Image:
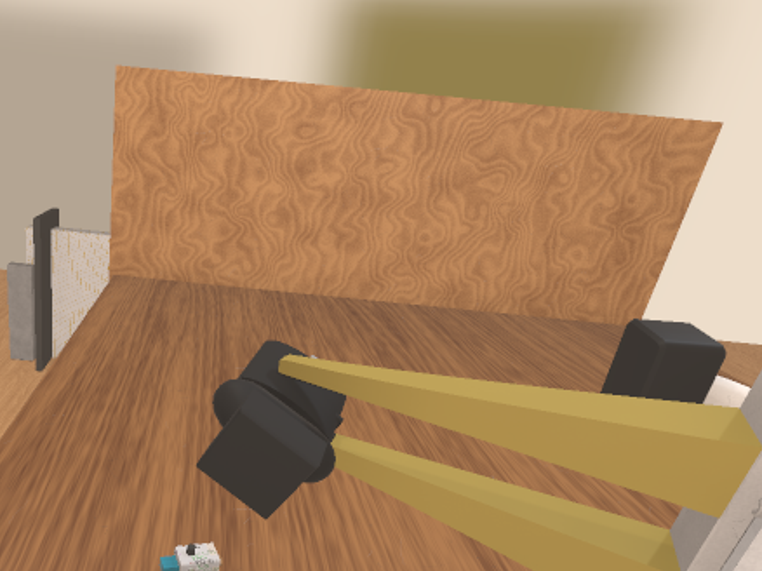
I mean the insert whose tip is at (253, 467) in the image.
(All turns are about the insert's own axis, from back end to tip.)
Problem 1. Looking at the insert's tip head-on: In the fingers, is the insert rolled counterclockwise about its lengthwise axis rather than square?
No

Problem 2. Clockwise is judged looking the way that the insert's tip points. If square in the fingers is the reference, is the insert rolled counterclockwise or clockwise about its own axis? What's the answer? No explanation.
Counterclockwise

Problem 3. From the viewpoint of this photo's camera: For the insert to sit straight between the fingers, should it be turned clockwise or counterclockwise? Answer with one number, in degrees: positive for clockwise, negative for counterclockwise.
-27
